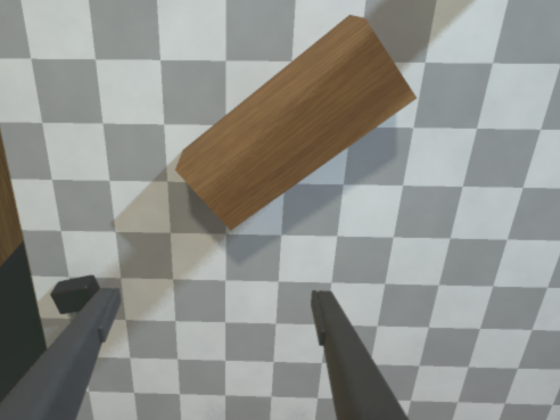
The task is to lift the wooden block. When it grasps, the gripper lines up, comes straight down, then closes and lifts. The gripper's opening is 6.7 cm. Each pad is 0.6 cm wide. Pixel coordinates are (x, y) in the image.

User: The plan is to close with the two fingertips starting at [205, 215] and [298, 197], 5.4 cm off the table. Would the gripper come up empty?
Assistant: Yes
